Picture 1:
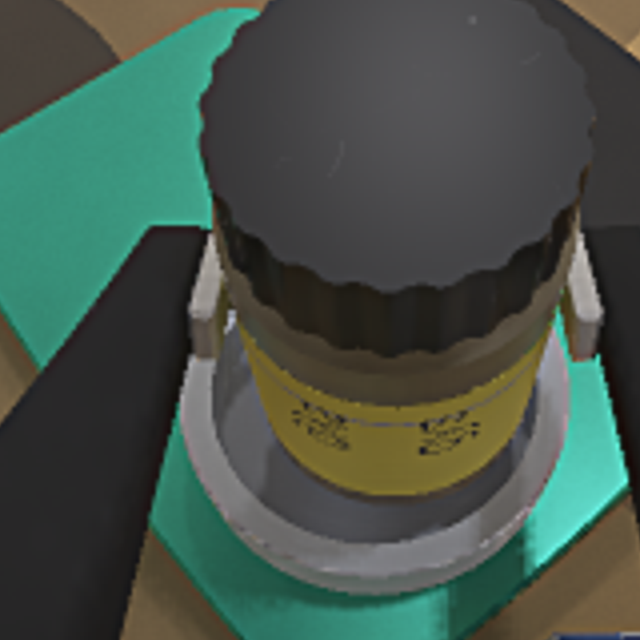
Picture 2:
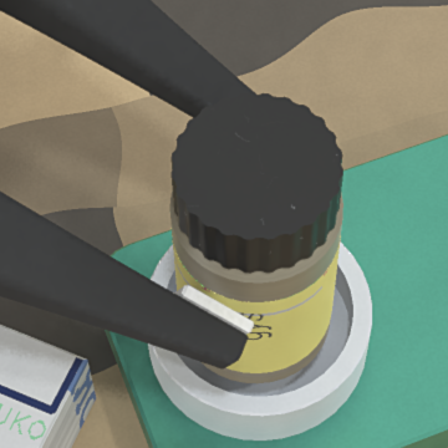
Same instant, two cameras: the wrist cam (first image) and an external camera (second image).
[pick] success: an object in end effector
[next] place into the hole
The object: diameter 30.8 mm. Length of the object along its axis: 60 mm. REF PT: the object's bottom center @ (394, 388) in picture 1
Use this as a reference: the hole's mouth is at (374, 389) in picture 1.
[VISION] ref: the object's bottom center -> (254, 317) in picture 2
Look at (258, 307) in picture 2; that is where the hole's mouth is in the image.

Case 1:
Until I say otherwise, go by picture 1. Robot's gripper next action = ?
It's lined up and straight, so slide it straight in.

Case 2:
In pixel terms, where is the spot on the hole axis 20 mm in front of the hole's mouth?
(371, 326)

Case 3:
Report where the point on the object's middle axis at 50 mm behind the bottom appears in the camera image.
(396, 178)

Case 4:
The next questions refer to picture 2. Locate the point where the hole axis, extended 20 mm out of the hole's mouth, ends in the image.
(259, 262)

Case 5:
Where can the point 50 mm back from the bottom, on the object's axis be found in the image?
(256, 193)

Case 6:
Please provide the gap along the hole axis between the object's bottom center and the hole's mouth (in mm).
0.1 mm

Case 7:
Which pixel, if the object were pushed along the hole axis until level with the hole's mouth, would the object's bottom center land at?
(254, 317)

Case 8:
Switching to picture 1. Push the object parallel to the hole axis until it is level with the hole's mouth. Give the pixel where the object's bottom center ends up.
(394, 389)

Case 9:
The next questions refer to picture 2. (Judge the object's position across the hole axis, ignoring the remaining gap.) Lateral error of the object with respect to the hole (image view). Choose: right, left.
Left
